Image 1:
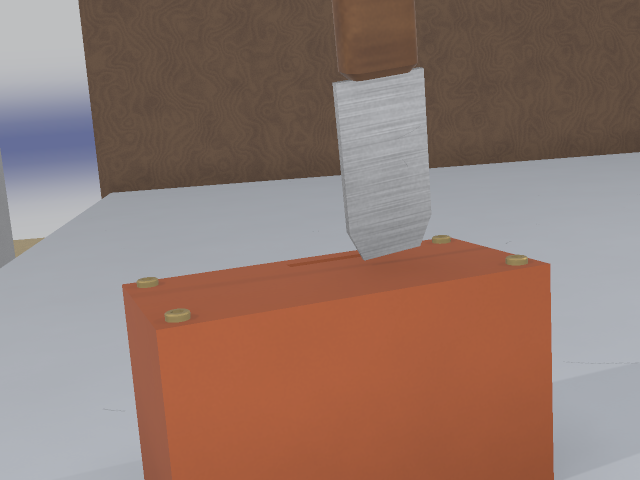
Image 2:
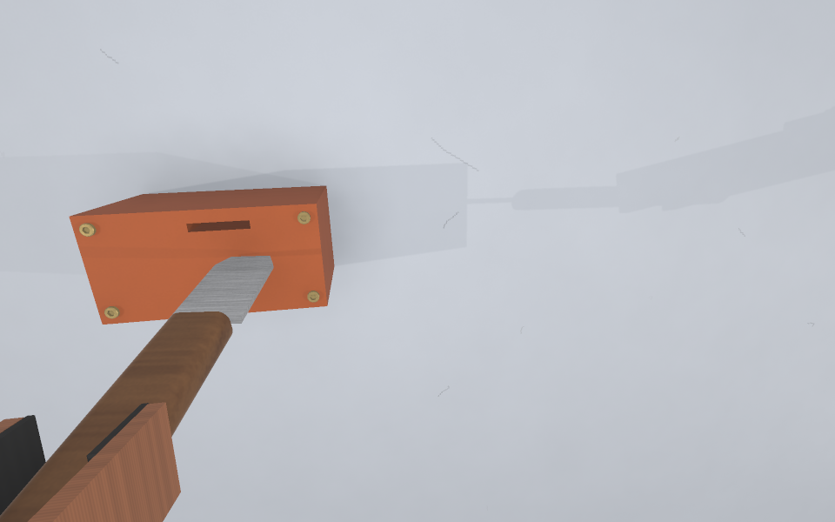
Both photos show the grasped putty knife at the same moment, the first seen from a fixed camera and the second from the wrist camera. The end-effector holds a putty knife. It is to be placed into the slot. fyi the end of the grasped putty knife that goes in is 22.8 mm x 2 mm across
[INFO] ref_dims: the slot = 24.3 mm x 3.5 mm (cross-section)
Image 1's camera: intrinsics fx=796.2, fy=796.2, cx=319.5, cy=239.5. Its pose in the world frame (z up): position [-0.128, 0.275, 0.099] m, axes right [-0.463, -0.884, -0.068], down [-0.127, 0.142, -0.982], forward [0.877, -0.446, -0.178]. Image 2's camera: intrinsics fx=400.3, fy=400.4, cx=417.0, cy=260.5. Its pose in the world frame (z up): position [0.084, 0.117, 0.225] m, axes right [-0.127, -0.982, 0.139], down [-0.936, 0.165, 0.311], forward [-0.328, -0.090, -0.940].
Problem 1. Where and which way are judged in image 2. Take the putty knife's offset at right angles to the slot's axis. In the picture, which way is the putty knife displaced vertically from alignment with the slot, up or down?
Down
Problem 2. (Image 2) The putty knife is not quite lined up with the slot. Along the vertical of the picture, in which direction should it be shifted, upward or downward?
Upward
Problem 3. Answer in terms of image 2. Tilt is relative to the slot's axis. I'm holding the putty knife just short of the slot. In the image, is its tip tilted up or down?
Up
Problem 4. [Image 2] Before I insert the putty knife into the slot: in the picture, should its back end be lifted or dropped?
Lifted
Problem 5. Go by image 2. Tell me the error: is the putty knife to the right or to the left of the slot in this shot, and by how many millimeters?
To the right, 11 millimeters
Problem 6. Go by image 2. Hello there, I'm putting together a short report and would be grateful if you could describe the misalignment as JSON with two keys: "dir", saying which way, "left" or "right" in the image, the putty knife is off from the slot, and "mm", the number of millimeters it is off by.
{"dir": "right", "mm": 11}
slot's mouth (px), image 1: (331, 259)
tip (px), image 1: (391, 252)
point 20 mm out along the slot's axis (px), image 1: (326, 184)
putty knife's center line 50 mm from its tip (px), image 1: (377, 52)
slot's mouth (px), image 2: (218, 226)
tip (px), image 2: (250, 257)
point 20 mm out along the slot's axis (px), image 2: (200, 238)
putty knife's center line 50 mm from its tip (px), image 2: (197, 332)
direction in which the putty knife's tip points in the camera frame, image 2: [-0.04, -0.47, 0.88]
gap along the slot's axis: 2 mm
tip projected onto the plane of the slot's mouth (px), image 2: (252, 255)
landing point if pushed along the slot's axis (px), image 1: (392, 262)
